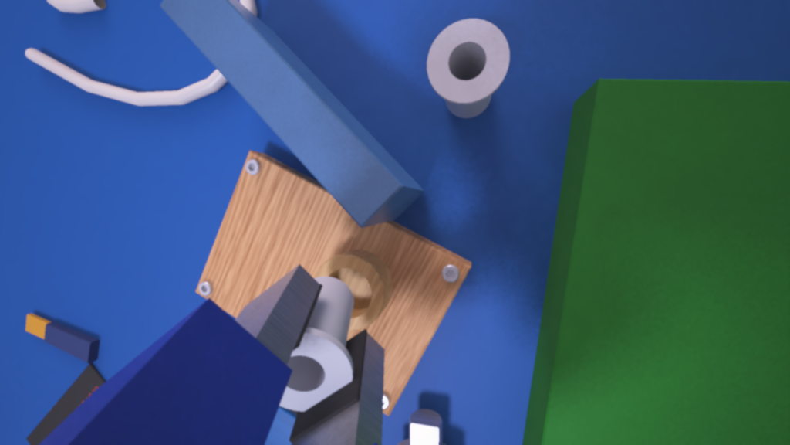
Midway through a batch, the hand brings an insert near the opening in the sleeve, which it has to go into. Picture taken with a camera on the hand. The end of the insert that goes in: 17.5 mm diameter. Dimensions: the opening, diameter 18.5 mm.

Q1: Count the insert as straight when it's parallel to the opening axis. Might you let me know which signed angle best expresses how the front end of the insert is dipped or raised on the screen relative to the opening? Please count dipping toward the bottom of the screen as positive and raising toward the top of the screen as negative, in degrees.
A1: -16°
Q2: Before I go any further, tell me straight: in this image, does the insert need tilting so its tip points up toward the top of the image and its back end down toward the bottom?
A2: No
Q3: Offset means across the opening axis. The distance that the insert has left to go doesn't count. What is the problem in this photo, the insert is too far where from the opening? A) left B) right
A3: A
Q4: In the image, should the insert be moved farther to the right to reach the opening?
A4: Yes
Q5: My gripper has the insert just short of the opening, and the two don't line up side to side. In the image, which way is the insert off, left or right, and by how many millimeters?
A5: Left, 1.7 mm
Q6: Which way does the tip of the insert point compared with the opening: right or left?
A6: Left
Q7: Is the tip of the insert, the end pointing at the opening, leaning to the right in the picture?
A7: No
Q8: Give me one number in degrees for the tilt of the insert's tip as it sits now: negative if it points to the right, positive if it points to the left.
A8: +13°
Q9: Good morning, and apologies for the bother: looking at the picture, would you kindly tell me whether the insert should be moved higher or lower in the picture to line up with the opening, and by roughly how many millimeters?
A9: Lower, by 1.2 mm
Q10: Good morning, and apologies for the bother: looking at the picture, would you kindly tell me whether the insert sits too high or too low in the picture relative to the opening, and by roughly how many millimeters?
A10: Too high, by 1.2 mm
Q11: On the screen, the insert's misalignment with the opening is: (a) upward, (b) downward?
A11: (a) upward
